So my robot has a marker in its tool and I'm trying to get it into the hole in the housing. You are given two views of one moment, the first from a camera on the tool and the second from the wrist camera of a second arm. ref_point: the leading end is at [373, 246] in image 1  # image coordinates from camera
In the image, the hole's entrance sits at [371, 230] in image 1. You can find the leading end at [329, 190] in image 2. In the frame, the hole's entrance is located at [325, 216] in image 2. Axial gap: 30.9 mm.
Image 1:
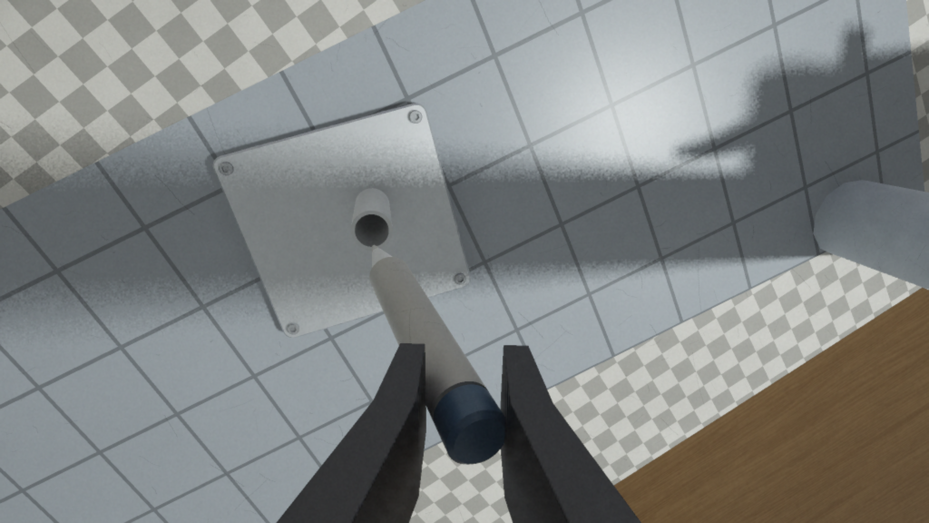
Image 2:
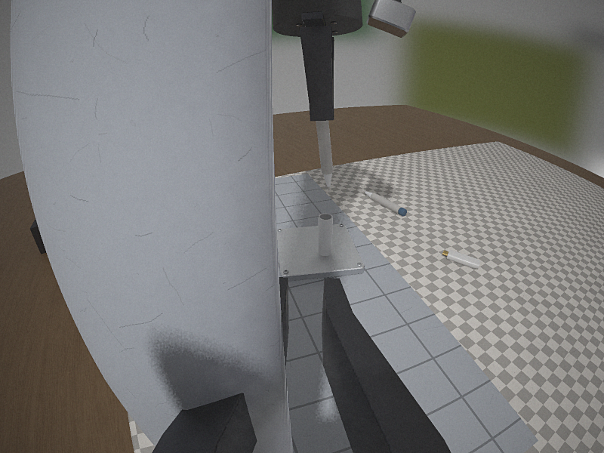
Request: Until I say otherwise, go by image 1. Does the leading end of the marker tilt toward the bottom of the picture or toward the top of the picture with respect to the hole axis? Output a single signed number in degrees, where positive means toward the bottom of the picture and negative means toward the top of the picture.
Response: -5

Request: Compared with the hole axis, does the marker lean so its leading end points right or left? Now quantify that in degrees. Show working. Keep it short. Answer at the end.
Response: Leading end at [373, 246]
50 mm back along its center line: [416, 323]
If it were straight, that would be at [373, 310]
The difference has a component of 42.0 px right
At about 4.44 px/mm, that's 42.0 / 4.44 = 9.5 mm
Its back end leans asin(9.5 / 50) = 11° that way, so its leading end points left
=> left, 11°

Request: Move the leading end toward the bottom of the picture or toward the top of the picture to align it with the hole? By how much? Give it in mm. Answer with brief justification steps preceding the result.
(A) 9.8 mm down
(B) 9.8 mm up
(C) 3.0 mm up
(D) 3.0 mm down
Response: Leading end at [373, 246], hole at [371, 230]
Gap along the axis ≈ 30.9 mm
Pushed straight in, it lands at [374, 222]
Its miss has a component of 7.9 px toward the top of the picture
Scale that way ≈ 2.62 px/mm
Offset = 7.9 / 2.62 = 3.0 mm
=> D
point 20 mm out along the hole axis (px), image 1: [371, 246]
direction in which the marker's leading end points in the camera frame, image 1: [-0.35, -0.39, 0.85]
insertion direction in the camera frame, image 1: [-0.16, -0.32, 0.93]
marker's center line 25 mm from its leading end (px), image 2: [327, 169]
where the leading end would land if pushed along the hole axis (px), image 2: [328, 217]
